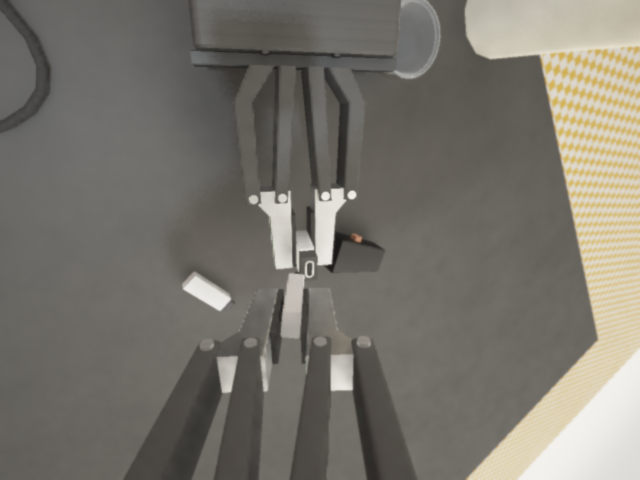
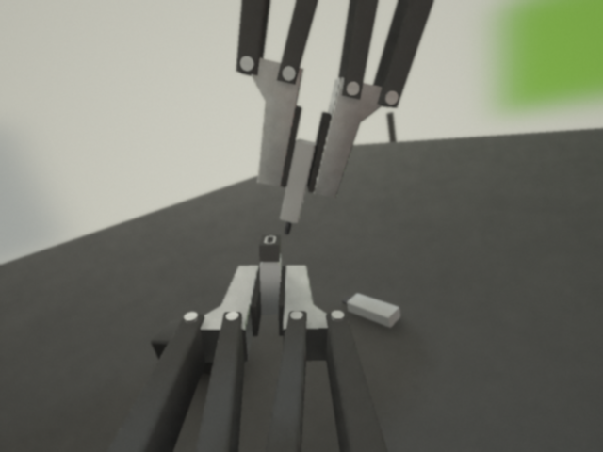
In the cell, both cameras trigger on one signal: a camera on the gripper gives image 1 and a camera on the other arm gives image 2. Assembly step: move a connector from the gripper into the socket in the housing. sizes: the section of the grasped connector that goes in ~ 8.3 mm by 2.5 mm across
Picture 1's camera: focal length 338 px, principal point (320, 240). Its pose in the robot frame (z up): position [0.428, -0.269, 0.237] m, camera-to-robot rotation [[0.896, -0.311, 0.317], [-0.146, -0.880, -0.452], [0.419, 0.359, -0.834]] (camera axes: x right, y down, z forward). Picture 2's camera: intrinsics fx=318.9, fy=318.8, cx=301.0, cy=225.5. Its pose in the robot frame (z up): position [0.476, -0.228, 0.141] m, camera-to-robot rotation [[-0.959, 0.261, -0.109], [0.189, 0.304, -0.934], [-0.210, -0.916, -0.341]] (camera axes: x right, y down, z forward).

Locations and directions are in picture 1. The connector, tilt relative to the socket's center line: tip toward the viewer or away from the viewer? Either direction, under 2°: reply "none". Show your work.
Tip at (296, 278)
30 mm back along its center line: (292, 310)
If it were straight, that would be at (306, 314)
The difference has a component of 7.5 px toward the viewer
At about 1.74 px/mm, that's 7.5 / 1.74 = 4.3 mm
Its back end leans asin(4.3 / 30) = 8° that way, so its tip points away from the viewer
Answer: away

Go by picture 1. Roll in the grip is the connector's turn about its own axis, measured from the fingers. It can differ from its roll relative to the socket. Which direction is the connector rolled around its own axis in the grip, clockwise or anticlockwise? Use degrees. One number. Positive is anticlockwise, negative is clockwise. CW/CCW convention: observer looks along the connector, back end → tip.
-7

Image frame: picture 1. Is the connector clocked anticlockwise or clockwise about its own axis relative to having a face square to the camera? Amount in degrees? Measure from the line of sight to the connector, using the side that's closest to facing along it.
anticlockwise, 1°

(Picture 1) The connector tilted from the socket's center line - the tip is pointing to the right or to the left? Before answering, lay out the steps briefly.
Tip at (296, 278)
30 mm back along its center line: (292, 310)
If it were straight, that would be at (306, 314)
The difference has a component of 11.8 px to the left
At about 2.24 px/mm, that's 11.8 / 2.24 = 5.3 mm
Its back end leans asin(5.3 / 30) = 10° that way, so its tip points to the right
Answer: right

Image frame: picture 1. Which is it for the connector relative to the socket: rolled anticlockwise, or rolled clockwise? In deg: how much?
clockwise, 6°

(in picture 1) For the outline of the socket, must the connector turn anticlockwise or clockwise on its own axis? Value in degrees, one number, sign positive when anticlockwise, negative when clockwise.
6
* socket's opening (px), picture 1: (309, 269)
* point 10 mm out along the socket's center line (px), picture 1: (313, 279)
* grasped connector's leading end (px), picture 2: (287, 231)
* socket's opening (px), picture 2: (270, 239)
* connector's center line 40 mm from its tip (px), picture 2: (305, 144)
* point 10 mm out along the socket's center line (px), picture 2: (269, 218)
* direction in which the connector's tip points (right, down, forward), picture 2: [-0.21, 0.91, 0.35]
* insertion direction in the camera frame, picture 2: [0.00, 0.96, 0.28]
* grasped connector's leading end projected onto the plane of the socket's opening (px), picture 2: (287, 237)
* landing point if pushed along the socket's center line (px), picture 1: (295, 275)
